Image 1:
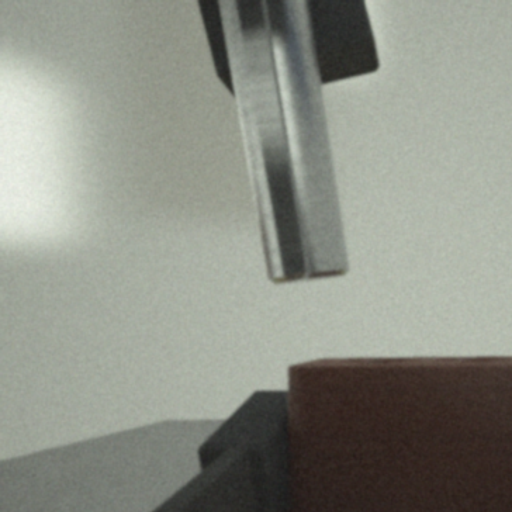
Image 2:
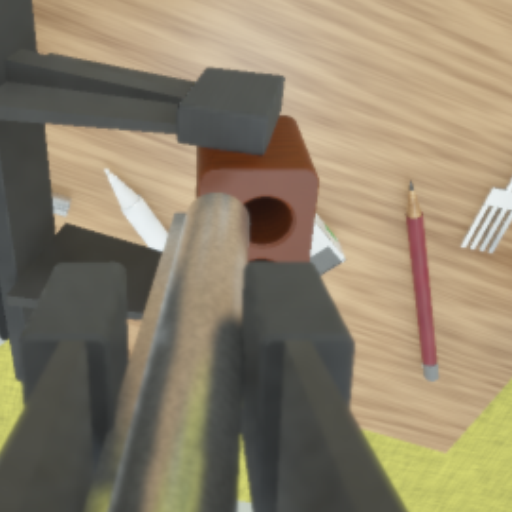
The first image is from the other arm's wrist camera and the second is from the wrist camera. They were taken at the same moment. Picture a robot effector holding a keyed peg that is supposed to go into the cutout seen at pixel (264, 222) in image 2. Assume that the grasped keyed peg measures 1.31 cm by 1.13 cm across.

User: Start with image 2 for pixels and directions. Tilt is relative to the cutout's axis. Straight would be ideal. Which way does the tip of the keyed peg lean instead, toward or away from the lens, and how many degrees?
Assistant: Away from the lens, 8.3°
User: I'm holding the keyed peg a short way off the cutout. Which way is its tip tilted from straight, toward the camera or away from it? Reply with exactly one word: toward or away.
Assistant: away
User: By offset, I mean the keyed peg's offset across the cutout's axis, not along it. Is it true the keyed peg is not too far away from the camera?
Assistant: Yes
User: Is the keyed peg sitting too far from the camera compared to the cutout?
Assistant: No
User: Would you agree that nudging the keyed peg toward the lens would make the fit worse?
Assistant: Yes
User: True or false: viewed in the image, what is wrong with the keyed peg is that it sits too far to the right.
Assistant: False
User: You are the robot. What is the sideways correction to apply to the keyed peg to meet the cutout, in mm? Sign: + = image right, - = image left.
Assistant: +8 mm
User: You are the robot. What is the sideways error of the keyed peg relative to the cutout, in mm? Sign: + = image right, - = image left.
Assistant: -8 mm
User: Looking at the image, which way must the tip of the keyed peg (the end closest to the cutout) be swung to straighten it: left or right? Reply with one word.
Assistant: left
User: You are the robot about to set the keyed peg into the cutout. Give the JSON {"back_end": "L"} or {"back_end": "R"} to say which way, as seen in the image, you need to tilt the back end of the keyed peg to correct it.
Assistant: {"back_end": "R"}
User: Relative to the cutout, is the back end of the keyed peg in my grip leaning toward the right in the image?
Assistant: No
